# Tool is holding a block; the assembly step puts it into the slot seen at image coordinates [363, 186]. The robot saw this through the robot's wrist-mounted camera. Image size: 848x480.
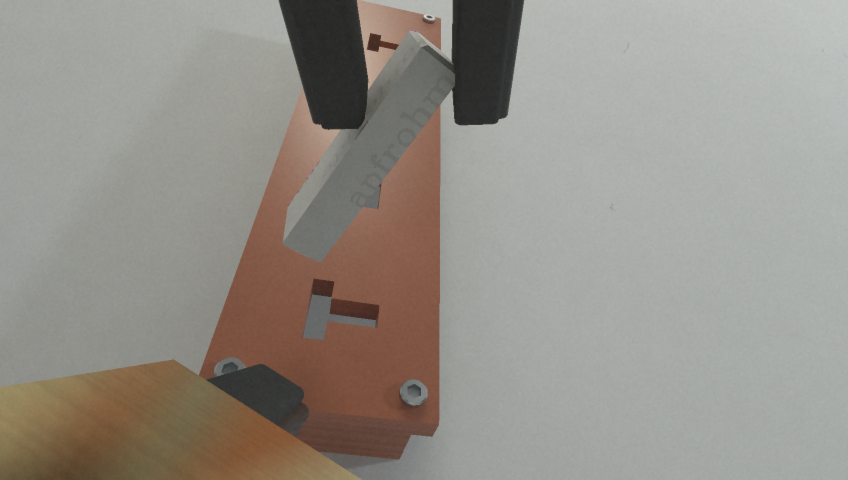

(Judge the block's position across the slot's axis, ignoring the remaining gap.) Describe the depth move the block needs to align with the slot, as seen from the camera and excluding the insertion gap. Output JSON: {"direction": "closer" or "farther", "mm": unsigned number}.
{"direction": "farther", "mm": 37}
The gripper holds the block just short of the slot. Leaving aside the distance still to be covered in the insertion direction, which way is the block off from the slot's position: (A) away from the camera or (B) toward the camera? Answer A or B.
B
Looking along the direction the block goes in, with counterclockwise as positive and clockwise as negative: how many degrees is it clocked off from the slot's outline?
3°
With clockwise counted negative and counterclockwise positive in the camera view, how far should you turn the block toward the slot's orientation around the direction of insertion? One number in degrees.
-3°
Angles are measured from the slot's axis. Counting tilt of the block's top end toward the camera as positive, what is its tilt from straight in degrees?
-19°
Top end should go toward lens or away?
toward
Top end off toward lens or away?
away
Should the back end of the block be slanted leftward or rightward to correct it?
It should be slanted leftward.
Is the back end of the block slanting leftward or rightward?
It slants rightward.
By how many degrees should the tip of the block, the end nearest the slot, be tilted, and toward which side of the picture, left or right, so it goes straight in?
27° to the right
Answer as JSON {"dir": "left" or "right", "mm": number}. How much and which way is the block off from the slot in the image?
{"dir": "left", "mm": 13}
